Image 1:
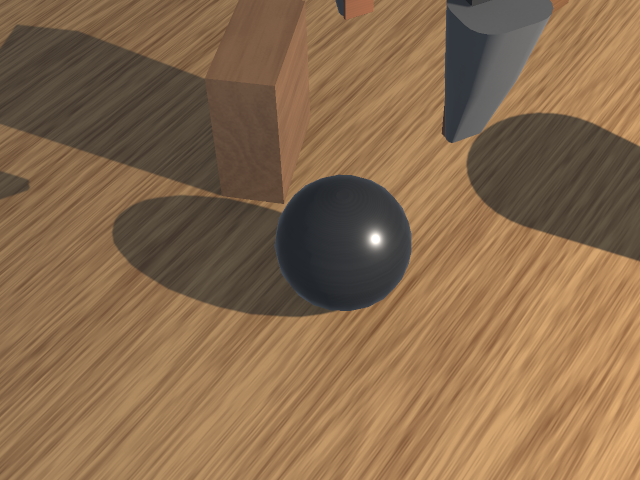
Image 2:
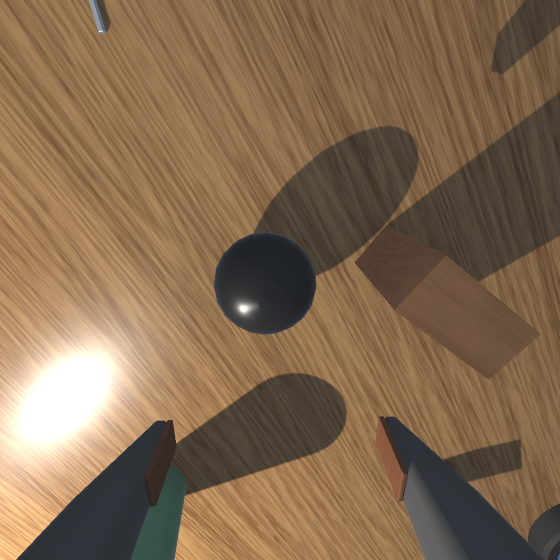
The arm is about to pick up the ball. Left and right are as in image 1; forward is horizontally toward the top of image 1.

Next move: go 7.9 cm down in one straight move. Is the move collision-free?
Yes
